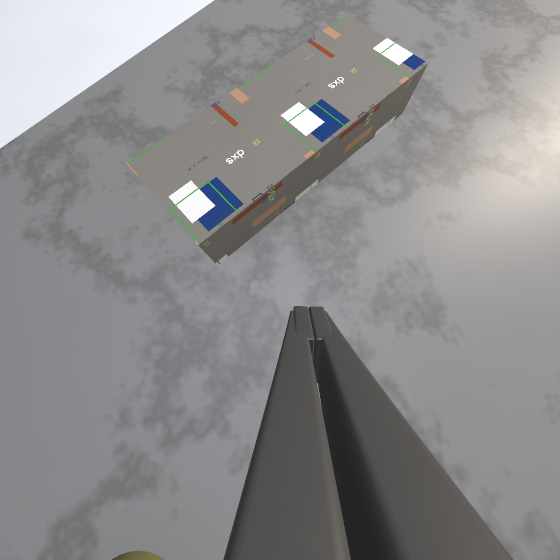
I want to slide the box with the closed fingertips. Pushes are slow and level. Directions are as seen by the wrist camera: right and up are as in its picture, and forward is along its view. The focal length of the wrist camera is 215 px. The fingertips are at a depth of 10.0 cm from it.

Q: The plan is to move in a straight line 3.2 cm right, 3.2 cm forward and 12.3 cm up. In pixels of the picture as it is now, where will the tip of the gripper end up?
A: [352, 113]

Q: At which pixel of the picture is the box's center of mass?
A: [285, 134]

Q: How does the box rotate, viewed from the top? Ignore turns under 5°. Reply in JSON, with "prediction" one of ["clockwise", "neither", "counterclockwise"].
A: {"prediction": "counterclockwise"}
